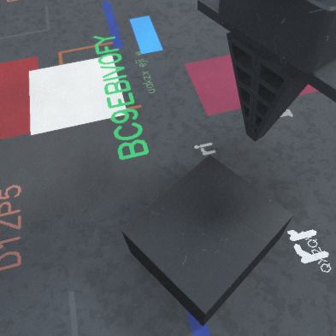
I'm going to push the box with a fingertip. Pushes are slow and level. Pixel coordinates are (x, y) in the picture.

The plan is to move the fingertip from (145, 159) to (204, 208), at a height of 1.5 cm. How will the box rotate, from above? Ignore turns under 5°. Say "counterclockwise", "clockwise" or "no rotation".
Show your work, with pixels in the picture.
In the picture, it goes mostly right.
The center of mass is at (206, 235).
The push's line passes above the center of mass.
Pushing right, above the center of mass, turns it clockwise.
Answer: clockwise
